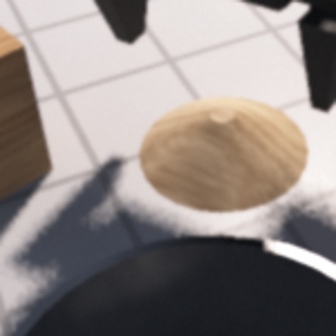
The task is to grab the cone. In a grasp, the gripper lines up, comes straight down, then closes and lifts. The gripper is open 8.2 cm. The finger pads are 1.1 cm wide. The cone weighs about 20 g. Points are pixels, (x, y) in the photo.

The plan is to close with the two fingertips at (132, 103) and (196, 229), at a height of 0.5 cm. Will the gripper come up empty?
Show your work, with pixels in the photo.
Way in: clear.
The fingers overlap it by 0.4 cm from their tips.
They meet a corner or a slope.
That's too steep for friction to hold.
Answer: Yes.
